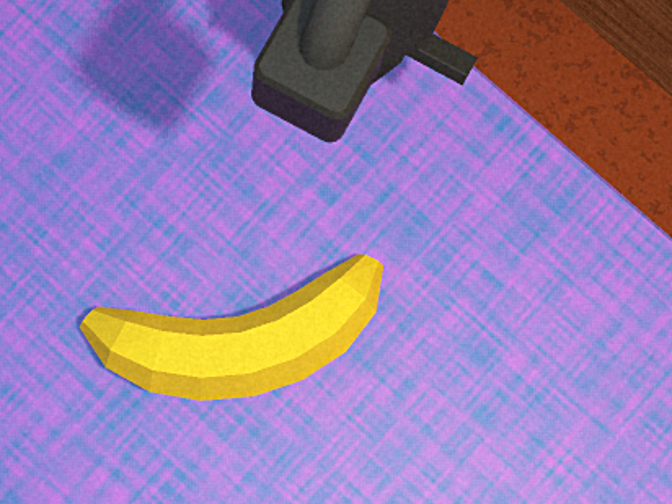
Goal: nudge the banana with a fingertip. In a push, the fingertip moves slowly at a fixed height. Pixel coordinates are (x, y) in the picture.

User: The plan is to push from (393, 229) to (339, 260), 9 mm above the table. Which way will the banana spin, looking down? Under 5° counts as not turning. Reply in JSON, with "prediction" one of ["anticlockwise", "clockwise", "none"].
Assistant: {"prediction": "none"}
